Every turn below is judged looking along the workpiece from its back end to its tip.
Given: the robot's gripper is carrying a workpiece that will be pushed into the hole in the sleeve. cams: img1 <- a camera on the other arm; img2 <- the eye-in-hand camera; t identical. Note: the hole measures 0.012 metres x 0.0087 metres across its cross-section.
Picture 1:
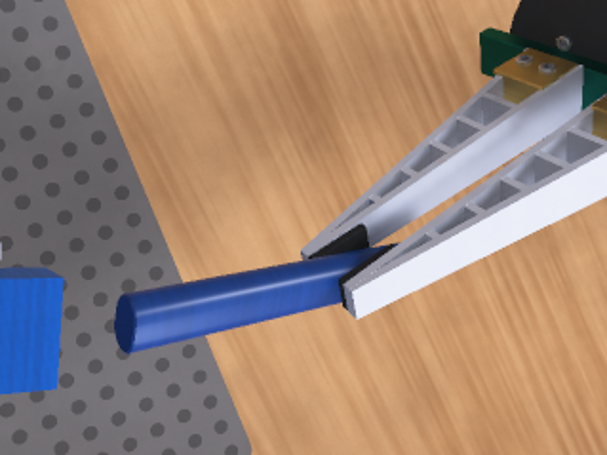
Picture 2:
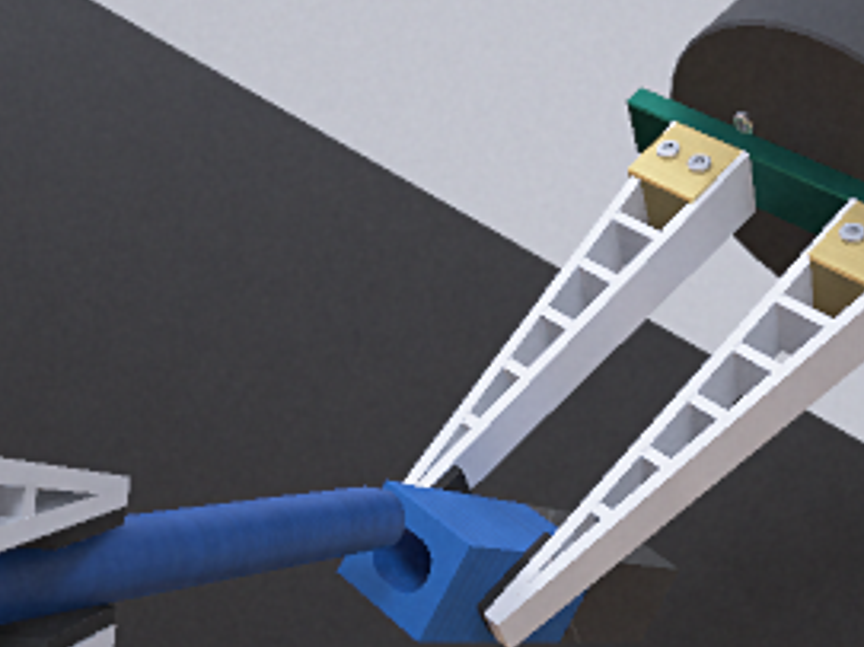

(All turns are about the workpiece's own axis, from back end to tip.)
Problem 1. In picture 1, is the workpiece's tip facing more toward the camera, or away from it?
Toward
